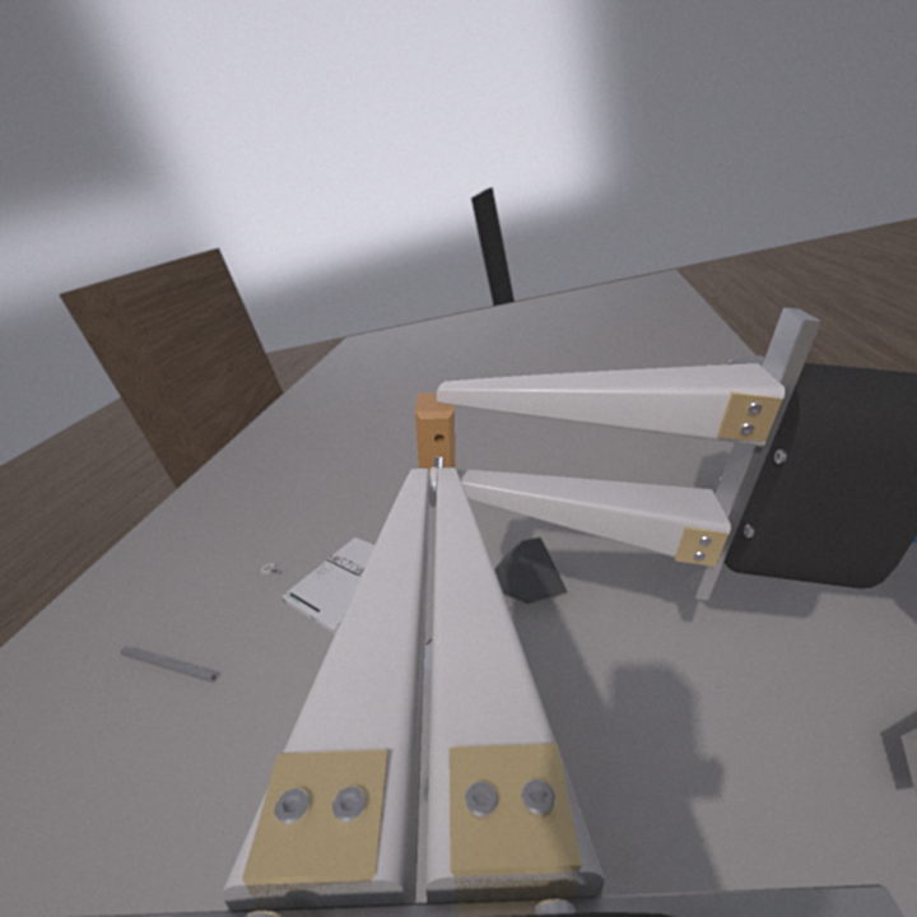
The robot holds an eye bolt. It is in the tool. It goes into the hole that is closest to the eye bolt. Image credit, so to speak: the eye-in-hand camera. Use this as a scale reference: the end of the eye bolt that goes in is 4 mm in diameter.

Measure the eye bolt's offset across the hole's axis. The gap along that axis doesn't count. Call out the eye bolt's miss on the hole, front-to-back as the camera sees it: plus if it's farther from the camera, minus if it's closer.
+4.1 mm
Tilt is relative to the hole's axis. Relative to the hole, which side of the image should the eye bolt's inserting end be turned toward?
Left
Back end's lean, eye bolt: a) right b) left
b
